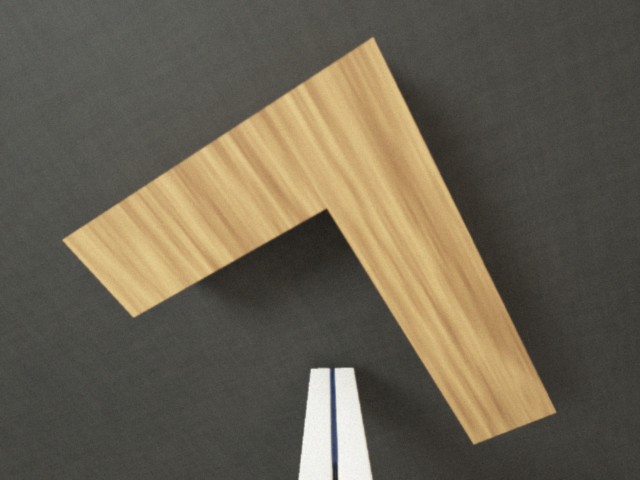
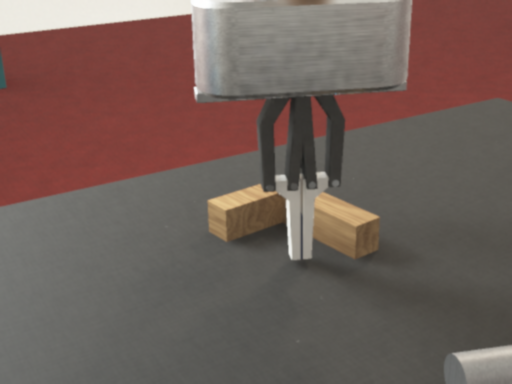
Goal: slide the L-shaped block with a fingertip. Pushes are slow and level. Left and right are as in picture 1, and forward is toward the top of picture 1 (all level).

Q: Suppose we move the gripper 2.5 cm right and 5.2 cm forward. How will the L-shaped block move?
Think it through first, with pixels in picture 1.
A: The push goes from (332, 381) to (434, 223).
In picture 1, it goes mostly up.
The center of mass is at (351, 242). Projected to the push's height, it's at (349, 230).
The push's line passes right of the center of mass.
Pushing up, right of the center of mass, turns it counterclockwise.
Answer: It slides, and turns counterclockwise by about 30° (seen from above).

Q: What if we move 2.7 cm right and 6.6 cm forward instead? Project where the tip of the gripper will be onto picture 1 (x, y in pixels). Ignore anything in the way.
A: (446, 170)

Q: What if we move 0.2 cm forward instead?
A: (332, 374)
